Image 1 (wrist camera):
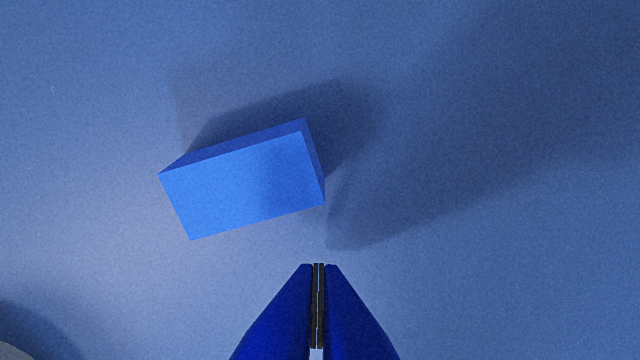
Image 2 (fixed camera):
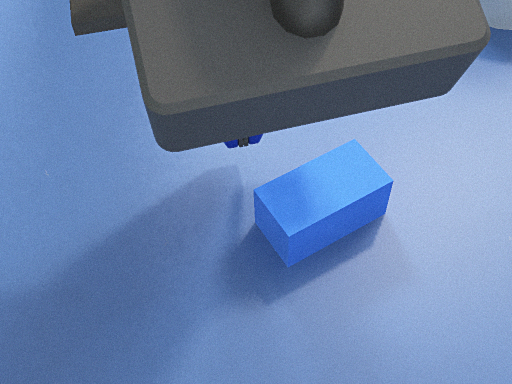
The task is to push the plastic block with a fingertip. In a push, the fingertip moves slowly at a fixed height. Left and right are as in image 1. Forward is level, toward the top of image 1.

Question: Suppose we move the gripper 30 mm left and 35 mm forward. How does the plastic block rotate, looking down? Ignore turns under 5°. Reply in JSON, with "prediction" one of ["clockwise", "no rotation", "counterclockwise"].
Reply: {"prediction": "clockwise"}
